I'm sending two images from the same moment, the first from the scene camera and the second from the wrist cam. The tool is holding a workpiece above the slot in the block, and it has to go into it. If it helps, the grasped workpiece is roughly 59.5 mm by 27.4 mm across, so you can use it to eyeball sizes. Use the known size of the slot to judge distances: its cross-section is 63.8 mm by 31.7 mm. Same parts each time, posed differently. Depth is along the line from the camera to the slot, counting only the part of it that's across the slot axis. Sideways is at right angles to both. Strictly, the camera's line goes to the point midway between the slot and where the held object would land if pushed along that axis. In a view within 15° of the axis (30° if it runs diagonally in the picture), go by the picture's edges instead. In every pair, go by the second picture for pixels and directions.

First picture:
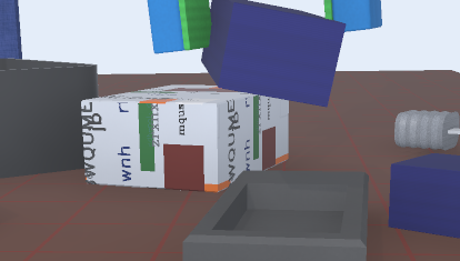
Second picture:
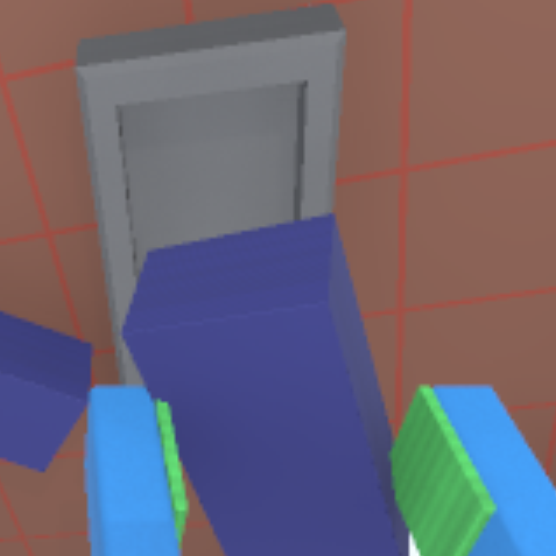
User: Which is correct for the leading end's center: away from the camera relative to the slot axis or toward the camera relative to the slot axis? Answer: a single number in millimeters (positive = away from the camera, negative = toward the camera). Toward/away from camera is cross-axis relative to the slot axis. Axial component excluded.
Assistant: +5.1
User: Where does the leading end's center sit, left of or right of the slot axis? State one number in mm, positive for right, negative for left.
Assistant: +8.5
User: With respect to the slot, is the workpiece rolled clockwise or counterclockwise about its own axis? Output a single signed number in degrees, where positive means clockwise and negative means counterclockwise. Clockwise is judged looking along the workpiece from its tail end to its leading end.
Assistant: -15
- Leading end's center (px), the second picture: (286, 378)
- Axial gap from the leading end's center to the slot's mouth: 33.5 mm

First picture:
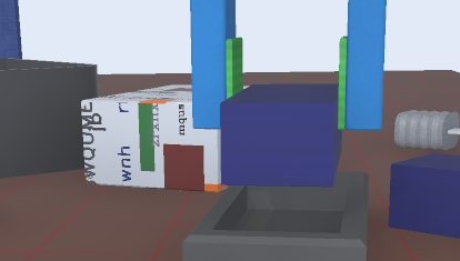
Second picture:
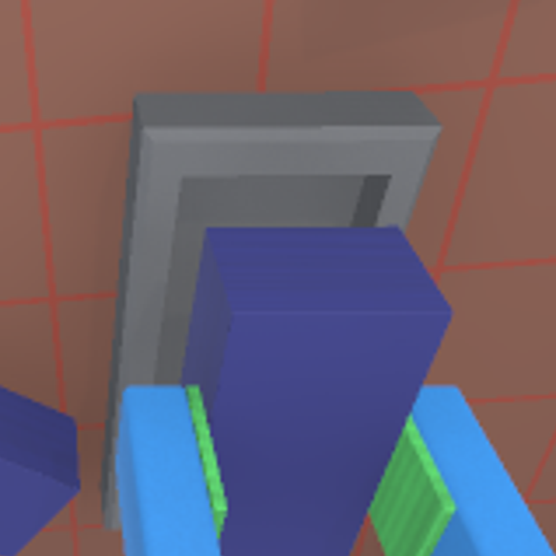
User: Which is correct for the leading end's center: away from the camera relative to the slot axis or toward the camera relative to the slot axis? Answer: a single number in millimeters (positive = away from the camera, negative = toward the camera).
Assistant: 0.0
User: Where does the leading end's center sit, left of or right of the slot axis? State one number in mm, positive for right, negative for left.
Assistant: 0.0
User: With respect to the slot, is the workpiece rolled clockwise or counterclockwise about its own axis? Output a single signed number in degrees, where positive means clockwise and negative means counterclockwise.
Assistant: 0
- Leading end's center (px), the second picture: (262, 378)
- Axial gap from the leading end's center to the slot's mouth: 10.9 mm
